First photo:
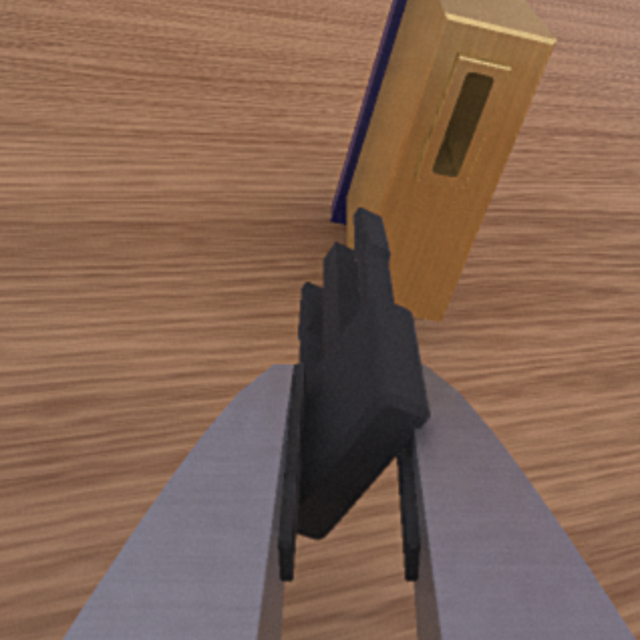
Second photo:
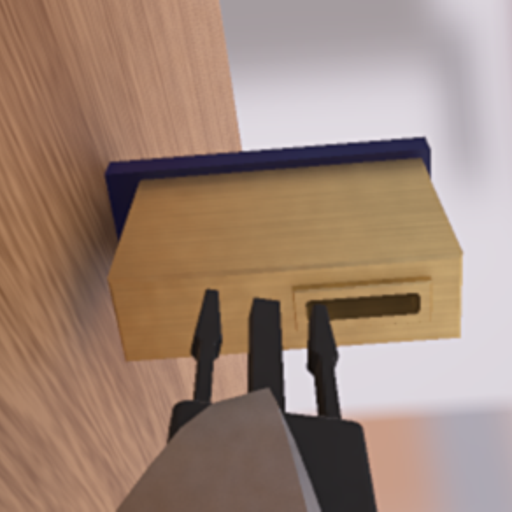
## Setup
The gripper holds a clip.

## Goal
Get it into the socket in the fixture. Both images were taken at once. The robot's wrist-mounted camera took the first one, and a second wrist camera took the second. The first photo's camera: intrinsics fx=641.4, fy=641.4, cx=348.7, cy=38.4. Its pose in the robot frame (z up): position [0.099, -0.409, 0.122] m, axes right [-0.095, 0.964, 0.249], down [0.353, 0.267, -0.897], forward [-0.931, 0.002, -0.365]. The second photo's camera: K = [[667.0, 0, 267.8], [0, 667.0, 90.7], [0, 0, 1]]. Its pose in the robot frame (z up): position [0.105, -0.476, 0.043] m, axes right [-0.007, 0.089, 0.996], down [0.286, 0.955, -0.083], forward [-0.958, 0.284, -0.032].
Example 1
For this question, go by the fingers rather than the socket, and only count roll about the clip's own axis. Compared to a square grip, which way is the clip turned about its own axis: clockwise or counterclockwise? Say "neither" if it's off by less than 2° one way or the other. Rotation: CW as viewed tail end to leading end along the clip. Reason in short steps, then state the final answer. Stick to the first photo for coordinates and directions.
Across its leading end, its midline runs from (329, 249) to (352, 259)
Square in the fingers, that would run from (327, 254) to (354, 253)
So it's rolled about 31° clockwise
So: clockwise
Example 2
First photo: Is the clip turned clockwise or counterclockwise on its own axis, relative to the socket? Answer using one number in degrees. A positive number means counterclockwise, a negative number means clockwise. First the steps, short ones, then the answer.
Across its leading end, its midline runs from (329, 249) to (352, 259)
Matched to the socket, that would run from (327, 251) to (354, 256)
So it's rolled about 16° clockwise
So: -16
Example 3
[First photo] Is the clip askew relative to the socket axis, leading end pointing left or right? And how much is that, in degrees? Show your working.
Leading end at (340, 254)
30 mm back along its center line: (347, 382)
If it were straight, that would be at (340, 383)
The difference has a component of 7.0 px right
At about 6.19 px/mm, that's 7.0 / 6.19 = 1.1 mm
Its tail end leans asin(1.1 / 30) = 2° that way, so its leading end points left
So: 2° left
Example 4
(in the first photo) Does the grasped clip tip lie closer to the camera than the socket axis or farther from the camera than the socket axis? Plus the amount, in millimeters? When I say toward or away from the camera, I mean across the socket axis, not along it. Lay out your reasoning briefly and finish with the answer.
The first photo: leading end at (340, 254), socket at (462, 126)
The second photo: leading end at (264, 307), socket at (363, 307)
Let g be the gap along the axis, d the offset away from the first photo's camera, and s the offset to the right in the first photo
s ≈ -30.0 mm
In the first photo it looks 17.1 mm out along the axis: 0.53 g + 0.84 d + 0.16 s = 17.1
In the second photo it looks -18.9 mm across the axis (right is positive): -0.96 d + 0.29 s = -18.9
Solving: g = 24.5 mm, d = 10.6 mm
So: 10.6 mm farther
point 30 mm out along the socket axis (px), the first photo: (489, 207)
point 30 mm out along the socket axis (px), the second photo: (383, 410)
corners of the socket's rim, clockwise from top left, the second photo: (305, 300), (420, 292), (420, 314), (306, 322)
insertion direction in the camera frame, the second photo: [0.00, -0.39, 0.92]
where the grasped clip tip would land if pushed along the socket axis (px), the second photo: (264, 233)
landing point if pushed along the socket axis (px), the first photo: (341, 182)
